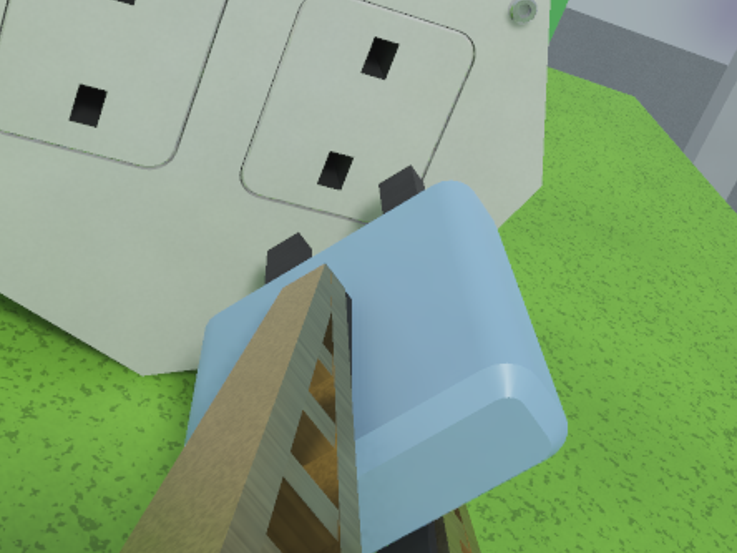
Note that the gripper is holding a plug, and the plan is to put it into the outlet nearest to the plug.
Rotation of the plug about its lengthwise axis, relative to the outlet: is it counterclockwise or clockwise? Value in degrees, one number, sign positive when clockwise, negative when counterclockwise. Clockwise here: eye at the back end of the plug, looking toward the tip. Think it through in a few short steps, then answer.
Across its tip, its midline runs from (274, 257) to (416, 172)
Matched to the outlet, that would run from (316, 285) to (374, 141)
So it's rolled about 37° clockwise
Answer: 37
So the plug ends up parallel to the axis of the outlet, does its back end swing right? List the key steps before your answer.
Tip at (344, 215)
50 mm back along its center line: (358, 422)
If it were straight, that would be at (398, 431)
The difference has a component of 35.7 px left
At about 8.54 px/mm, that's 35.7 / 8.54 = 4.2 mm
Its back end leans asin(4.2 / 50) = 5° that way, so its tip points right
Answer: yes
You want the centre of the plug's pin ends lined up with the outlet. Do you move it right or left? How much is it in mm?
6.6 mm right
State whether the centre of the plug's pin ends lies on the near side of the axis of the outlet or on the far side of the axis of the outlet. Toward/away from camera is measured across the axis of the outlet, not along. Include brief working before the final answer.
Tip at (344, 215), outlet at (357, 115)
Gap along the axis ≈ 9.8 mm
Pushed straight in, it lands at (337, 186)
Its miss has a component of 62.5 px to the far side
Scale that way ≈ 5.11 px/mm
Offset = 62.5 / 5.11 = 12.2 mm
Answer: far side
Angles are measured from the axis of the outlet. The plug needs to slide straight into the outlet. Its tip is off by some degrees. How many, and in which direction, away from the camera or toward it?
3 degrees, away from the camera.
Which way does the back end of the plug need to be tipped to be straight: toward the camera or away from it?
The back end needs to be tipped away from the camera.
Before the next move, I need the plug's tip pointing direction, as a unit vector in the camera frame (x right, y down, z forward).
[-0.07, -0.35, 0.94]
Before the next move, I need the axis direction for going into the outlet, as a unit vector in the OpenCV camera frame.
[-0.17, -0.38, 0.91]
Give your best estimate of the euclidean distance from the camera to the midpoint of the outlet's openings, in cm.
16.3 cm
